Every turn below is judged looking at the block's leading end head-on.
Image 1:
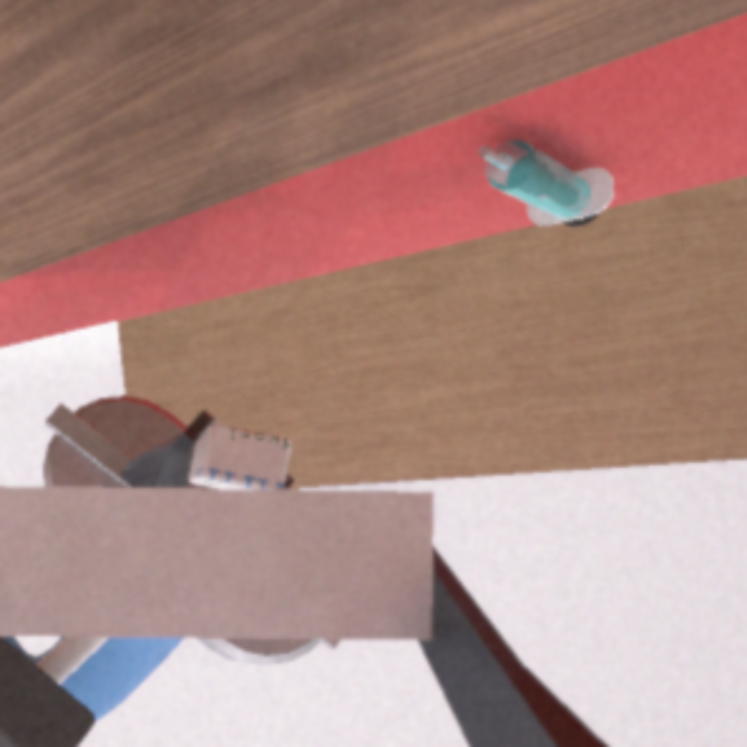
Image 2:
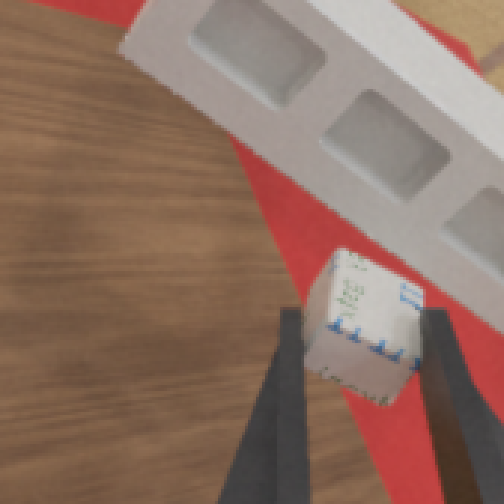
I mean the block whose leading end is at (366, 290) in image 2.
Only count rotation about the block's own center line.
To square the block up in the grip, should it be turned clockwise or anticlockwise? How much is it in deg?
27° clockwise

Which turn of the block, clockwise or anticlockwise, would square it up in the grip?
clockwise

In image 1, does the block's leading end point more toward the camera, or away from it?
toward
